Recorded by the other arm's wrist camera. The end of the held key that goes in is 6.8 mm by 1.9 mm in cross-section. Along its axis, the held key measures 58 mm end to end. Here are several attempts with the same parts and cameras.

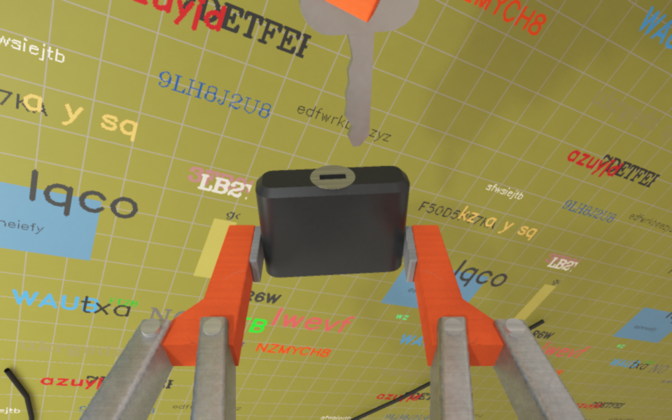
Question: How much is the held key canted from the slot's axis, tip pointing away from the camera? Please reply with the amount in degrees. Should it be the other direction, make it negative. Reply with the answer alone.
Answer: 2
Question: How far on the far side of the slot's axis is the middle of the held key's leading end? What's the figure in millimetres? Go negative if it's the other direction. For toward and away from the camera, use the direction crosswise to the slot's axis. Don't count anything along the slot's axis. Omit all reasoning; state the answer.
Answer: 1
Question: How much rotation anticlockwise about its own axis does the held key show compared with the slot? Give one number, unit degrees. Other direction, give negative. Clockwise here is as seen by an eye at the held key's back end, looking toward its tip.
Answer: 10
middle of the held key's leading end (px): (355, 144)
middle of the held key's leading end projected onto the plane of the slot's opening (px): (355, 174)

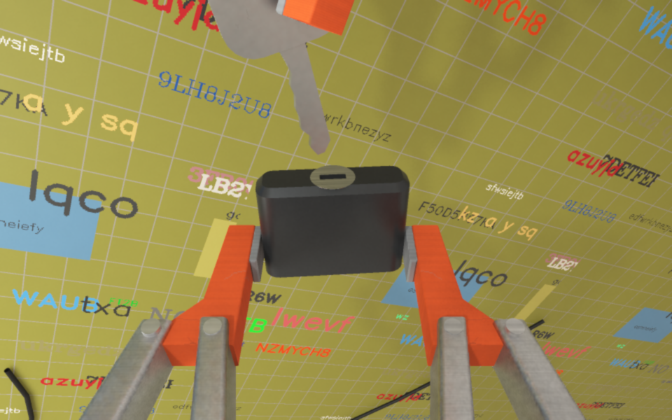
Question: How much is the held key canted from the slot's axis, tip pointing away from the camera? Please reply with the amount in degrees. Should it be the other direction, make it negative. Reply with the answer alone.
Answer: 6
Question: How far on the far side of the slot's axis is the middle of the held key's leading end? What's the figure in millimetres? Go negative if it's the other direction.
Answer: 0
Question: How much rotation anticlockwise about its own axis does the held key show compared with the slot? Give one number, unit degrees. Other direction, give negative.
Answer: 16
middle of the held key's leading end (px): (320, 151)
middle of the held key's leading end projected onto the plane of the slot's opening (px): (321, 177)

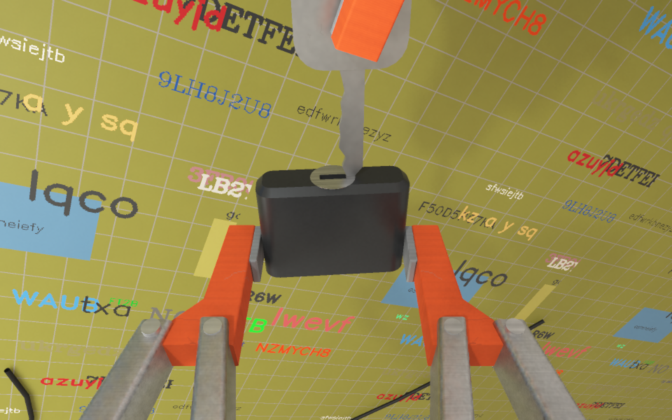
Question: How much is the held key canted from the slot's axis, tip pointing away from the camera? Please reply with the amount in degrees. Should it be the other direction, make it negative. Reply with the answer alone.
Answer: -3
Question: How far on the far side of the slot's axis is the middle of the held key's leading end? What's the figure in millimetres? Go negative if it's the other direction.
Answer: 1
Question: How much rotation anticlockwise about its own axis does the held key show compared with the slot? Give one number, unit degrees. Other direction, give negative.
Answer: 0
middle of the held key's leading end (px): (350, 174)
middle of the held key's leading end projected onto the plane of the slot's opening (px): (350, 175)

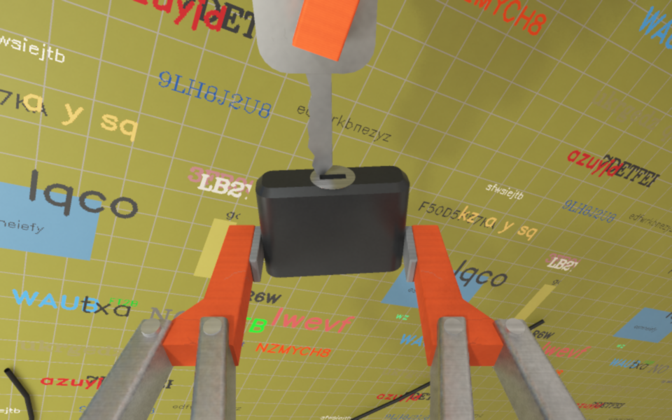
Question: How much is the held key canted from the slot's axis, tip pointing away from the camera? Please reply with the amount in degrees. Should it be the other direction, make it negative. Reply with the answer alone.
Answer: 3
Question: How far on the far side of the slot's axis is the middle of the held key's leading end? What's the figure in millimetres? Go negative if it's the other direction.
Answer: 2
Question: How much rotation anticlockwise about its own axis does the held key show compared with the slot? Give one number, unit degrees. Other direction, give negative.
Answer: -5
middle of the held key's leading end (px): (320, 172)
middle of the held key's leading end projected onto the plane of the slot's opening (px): (320, 173)

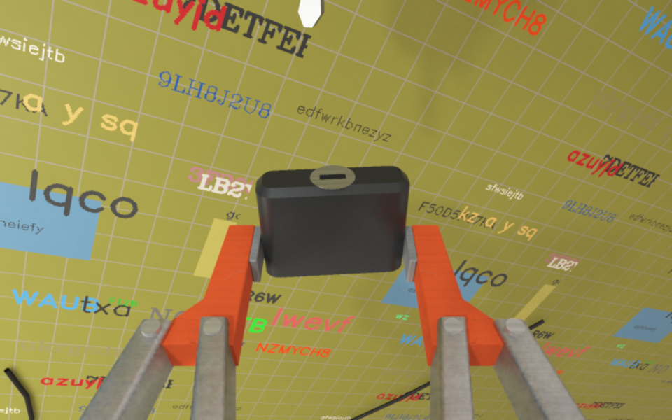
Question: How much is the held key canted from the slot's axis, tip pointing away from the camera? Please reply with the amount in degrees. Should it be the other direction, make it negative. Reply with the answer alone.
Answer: -2
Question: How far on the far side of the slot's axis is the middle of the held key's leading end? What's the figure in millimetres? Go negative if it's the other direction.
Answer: 0
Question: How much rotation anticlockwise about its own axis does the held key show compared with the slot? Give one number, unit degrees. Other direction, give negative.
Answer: -30
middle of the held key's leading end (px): (310, 26)
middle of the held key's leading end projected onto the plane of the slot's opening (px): (315, 177)

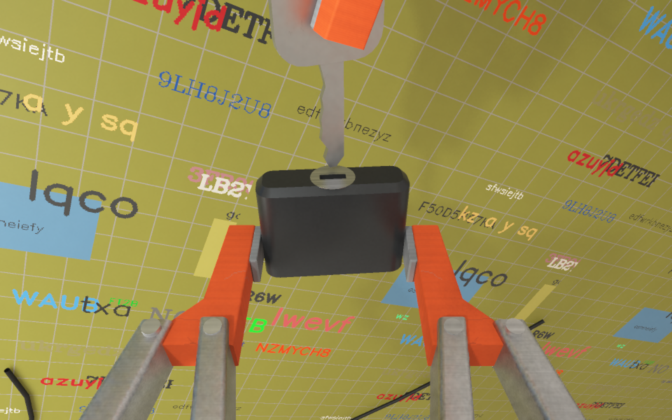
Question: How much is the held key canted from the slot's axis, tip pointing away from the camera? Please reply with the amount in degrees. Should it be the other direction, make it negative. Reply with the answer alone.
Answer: 0
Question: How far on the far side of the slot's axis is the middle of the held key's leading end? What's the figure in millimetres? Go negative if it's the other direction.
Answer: 4
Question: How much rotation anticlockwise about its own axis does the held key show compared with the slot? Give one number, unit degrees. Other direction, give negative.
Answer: 17
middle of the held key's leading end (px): (331, 165)
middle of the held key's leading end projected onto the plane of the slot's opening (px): (332, 169)

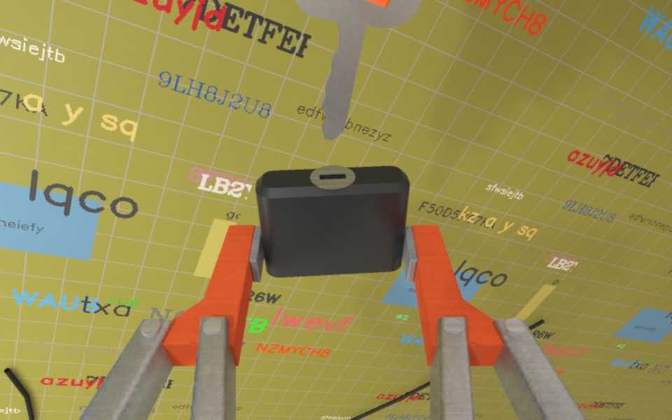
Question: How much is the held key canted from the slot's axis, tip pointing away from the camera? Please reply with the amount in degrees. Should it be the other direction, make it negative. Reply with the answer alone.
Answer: 6
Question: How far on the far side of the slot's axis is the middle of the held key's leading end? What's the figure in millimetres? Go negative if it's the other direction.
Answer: -4
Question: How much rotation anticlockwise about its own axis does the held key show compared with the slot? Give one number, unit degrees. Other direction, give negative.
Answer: 0
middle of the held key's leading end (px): (328, 138)
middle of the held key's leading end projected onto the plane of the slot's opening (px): (329, 183)

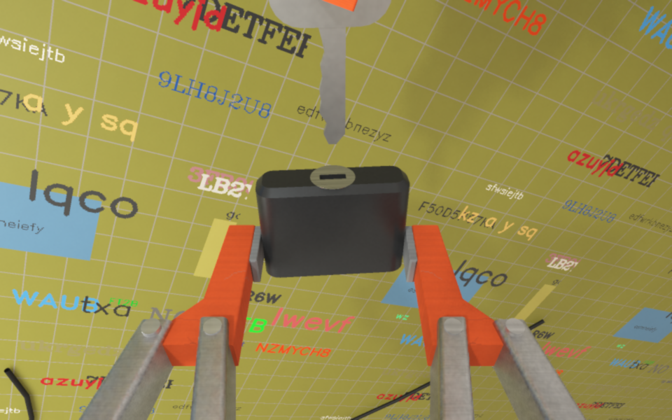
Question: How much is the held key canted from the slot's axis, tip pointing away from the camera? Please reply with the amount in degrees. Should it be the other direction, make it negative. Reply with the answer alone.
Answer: 0
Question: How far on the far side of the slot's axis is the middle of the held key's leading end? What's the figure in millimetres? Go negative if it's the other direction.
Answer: 0
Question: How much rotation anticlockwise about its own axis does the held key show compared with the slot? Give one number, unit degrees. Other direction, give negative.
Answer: 0
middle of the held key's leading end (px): (332, 142)
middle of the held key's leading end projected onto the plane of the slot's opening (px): (332, 176)
